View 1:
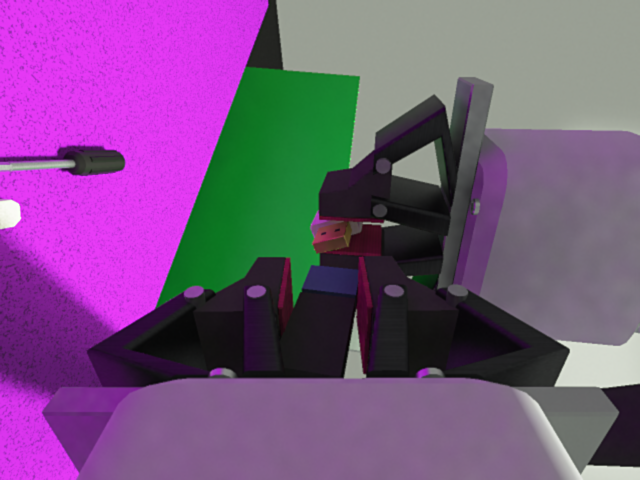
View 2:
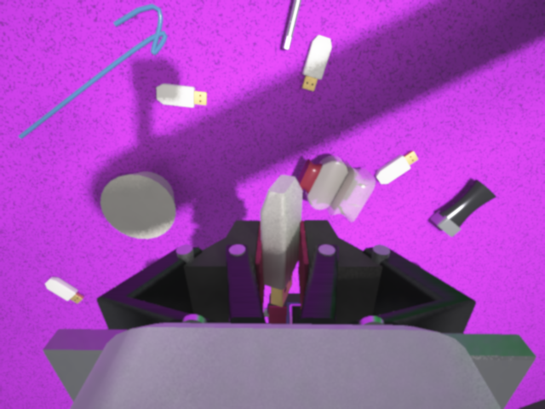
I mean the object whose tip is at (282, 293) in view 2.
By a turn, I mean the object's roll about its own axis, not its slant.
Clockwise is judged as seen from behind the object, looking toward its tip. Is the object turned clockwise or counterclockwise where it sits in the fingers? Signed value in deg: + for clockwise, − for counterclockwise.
20
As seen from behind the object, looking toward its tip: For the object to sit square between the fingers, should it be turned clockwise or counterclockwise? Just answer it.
counterclockwise
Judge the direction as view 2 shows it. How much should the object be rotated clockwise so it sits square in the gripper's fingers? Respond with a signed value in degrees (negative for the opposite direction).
-20
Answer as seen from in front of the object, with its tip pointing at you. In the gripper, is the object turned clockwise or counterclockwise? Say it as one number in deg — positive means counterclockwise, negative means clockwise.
20
